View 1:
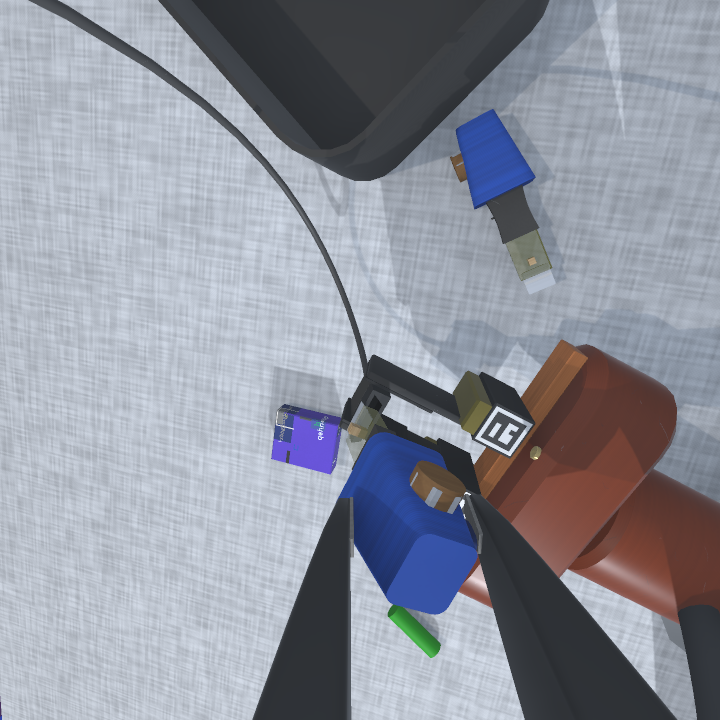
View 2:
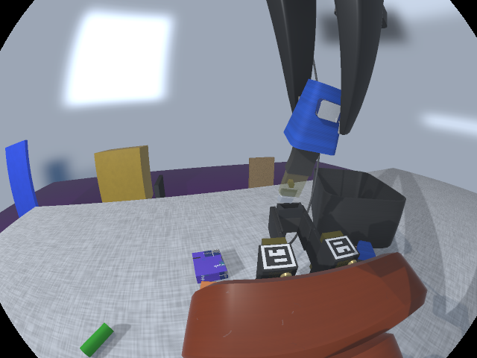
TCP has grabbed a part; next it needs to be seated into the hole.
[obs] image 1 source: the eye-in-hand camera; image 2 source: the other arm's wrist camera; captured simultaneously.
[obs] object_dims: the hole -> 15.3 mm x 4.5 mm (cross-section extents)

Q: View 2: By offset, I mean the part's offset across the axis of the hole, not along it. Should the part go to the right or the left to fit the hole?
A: It should go to the right.
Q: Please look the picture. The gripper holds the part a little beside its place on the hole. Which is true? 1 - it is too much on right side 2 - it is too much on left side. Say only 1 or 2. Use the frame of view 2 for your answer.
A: 2
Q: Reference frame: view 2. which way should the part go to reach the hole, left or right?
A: right
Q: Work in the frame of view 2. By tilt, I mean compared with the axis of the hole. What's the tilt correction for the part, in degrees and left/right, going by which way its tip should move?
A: 11° right
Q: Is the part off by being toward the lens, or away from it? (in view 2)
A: Away from the lens, 3 mm.
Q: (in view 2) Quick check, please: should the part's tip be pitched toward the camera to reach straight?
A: Yes
